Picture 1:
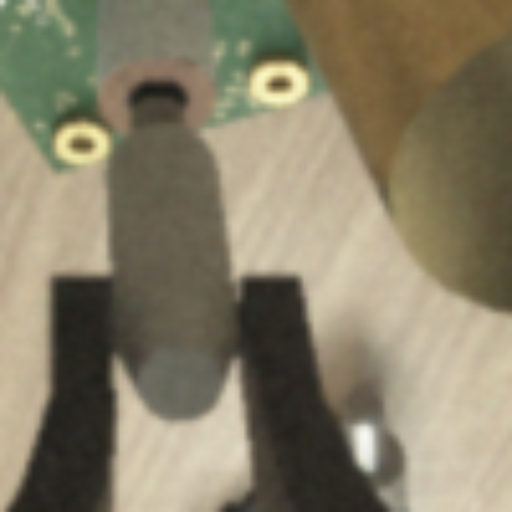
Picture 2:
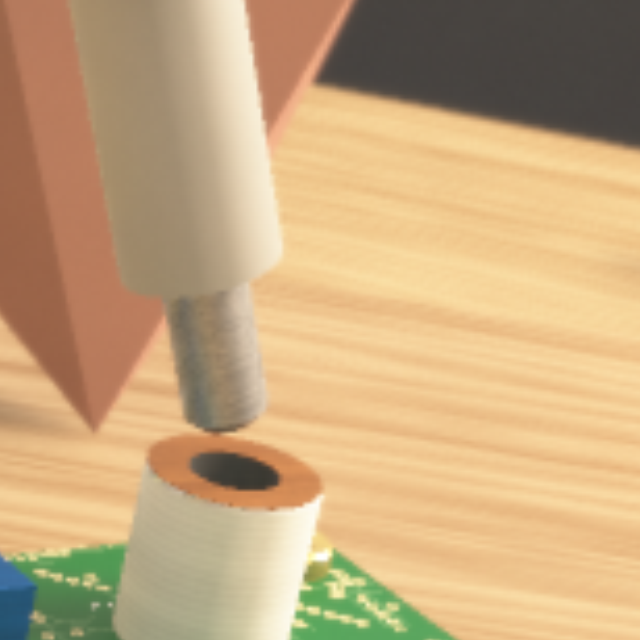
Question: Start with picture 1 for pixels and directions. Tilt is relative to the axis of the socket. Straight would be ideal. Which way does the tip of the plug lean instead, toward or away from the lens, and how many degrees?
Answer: Away from the lens, 20°
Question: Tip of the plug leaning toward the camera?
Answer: No
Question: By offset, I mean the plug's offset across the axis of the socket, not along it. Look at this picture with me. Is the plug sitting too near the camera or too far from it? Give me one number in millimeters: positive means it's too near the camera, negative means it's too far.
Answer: +1 mm
